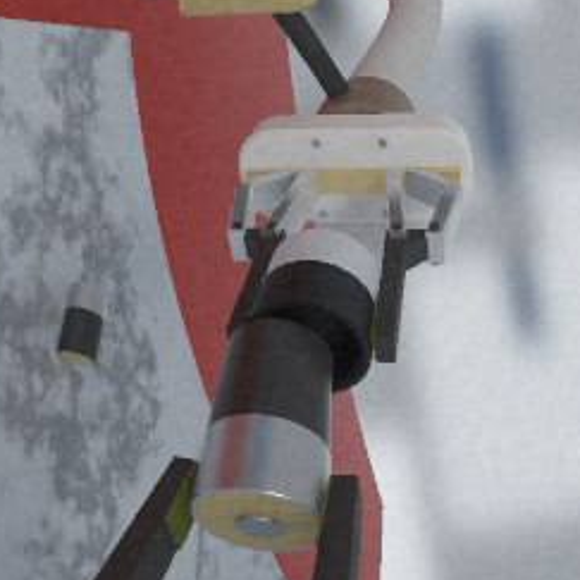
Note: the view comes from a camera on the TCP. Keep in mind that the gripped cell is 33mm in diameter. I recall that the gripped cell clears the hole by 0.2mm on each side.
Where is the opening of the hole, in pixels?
(305, 351)
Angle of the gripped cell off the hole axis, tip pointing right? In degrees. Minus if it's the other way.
-5
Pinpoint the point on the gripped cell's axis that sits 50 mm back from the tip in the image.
(263, 488)
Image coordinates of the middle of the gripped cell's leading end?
(280, 356)
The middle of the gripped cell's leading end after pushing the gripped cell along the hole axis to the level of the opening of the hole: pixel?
(281, 350)
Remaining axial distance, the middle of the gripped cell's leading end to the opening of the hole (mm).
3 mm
